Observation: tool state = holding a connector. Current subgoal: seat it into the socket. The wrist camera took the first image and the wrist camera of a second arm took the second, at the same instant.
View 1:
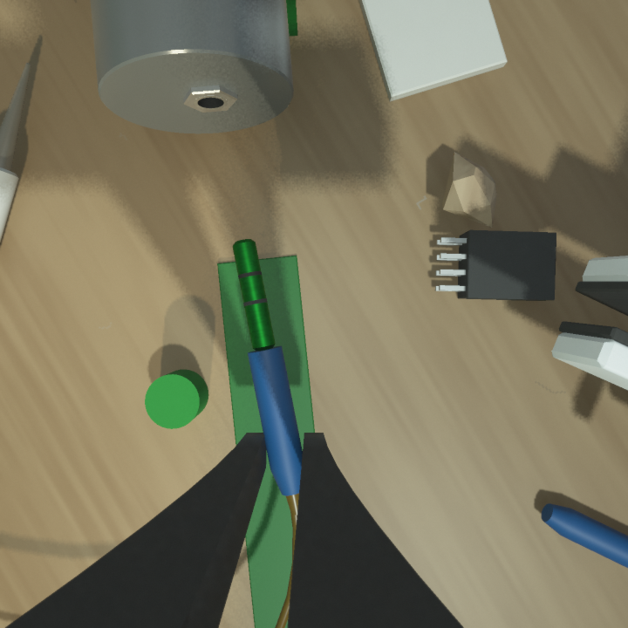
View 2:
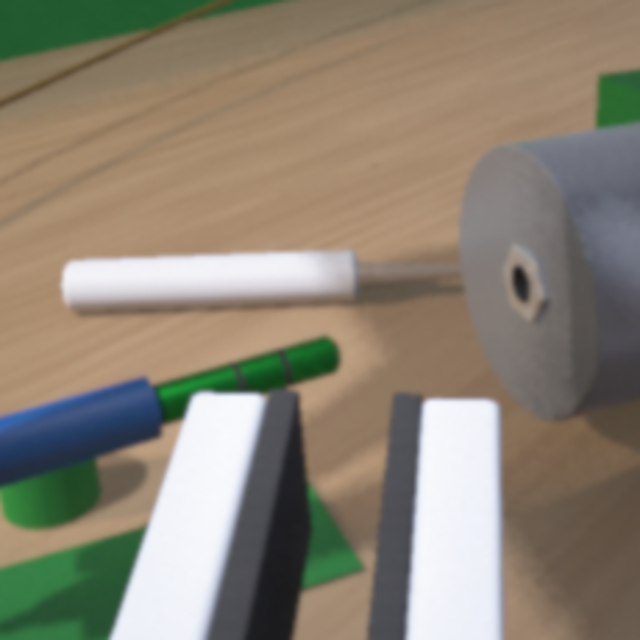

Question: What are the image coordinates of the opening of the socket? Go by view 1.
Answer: (210, 102)

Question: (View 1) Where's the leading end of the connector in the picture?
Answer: (243, 240)

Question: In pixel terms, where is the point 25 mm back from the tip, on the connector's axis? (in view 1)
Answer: (261, 331)

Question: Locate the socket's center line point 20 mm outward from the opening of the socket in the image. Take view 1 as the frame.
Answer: (217, 177)

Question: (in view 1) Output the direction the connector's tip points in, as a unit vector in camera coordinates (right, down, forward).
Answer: [-0.19, -0.98, -0.01]

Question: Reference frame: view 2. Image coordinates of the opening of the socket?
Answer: (521, 284)

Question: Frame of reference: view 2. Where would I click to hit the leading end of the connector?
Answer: (335, 352)

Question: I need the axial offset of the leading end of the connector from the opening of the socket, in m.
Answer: 0.0370

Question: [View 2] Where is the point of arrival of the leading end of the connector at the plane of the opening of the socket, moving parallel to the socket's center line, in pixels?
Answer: (535, 306)

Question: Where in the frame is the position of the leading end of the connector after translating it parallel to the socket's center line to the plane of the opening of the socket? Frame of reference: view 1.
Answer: (231, 104)

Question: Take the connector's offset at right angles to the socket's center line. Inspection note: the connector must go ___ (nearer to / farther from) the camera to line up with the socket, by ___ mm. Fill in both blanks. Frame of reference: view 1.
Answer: Nearer to, 1.3 mm

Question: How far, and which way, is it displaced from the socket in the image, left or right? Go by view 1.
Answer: 5.5 mm right

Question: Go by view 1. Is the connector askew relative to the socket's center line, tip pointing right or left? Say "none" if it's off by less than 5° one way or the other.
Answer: Left

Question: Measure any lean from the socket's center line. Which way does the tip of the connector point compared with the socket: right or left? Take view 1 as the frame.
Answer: Left
